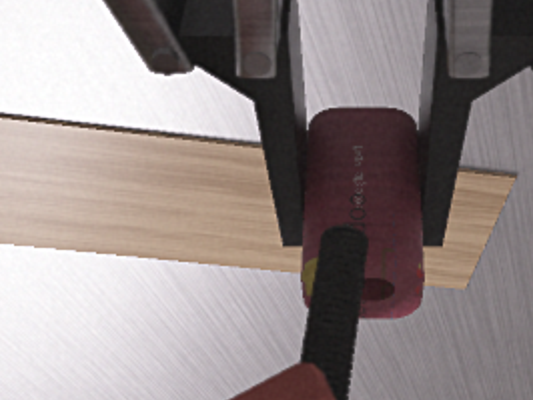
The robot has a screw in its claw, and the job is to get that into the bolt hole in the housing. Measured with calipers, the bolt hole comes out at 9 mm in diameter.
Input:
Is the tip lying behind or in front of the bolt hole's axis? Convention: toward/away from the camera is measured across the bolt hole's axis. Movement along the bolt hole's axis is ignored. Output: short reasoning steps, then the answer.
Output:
Tip at (345, 238), bolt hole at (372, 289)
Gap along the axis ≈ 8.6 mm
Pushed straight in, it lands at (345, 196)
Its miss has a component of 92.4 px toward the viewer
Scale that way ≈ 3.08 px/mm
Offset = 92.4 / 3.08 = 30.0 mm
So: In front

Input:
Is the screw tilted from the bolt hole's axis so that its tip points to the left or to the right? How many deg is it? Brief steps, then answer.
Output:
Tip at (345, 238)
20 mm back along its center line: (328, 347)
If it were straight, that would be at (343, 349)
The difference has a component of 14.8 px to the left
At about 6.8 px/mm, that's 14.8 / 6.8 = 2.2 mm
Its rear end leans asin(2.2 / 20) = 6° that way, so its tip points to the right
So: Right, 6°
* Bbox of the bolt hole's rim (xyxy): [350, 278, 395, 301]
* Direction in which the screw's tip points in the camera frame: [0.11, -0.82, 0.56]
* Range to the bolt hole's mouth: 15.8 cm
